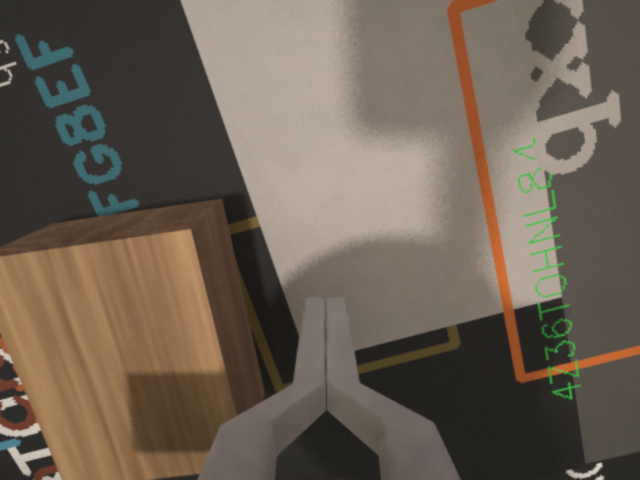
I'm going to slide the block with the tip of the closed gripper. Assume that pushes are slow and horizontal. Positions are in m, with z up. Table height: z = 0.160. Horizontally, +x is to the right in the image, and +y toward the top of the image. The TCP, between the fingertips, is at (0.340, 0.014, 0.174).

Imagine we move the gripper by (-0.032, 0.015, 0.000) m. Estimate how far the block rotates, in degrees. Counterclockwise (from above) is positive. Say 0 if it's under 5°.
19

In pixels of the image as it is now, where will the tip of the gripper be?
(195, 260)

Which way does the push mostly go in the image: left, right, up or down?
left

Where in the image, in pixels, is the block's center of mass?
(146, 339)

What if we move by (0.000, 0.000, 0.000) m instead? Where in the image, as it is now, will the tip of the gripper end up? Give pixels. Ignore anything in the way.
(326, 313)
